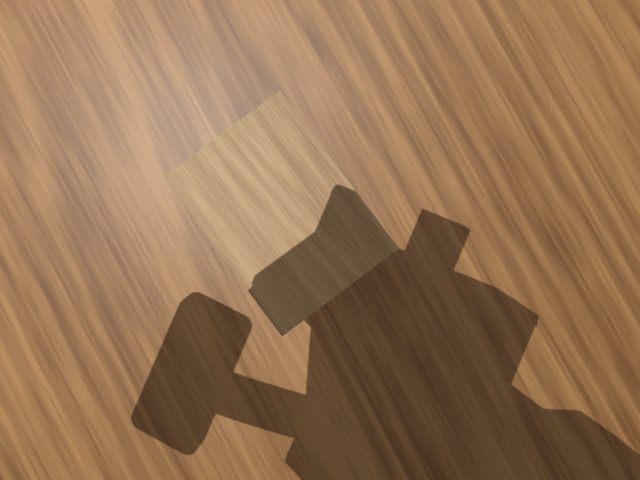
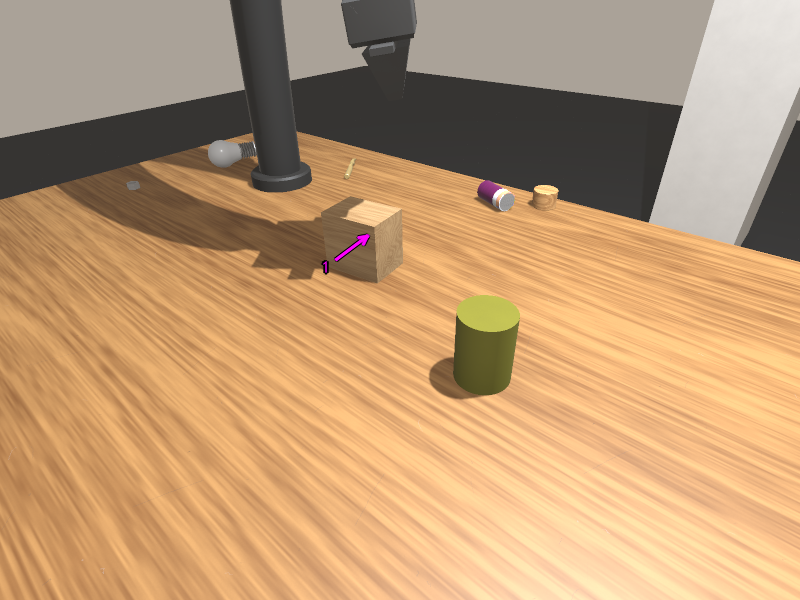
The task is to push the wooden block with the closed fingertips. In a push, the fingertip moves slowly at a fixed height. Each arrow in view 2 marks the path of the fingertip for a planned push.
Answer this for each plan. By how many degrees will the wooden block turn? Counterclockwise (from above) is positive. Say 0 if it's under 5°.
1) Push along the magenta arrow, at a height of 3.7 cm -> 26
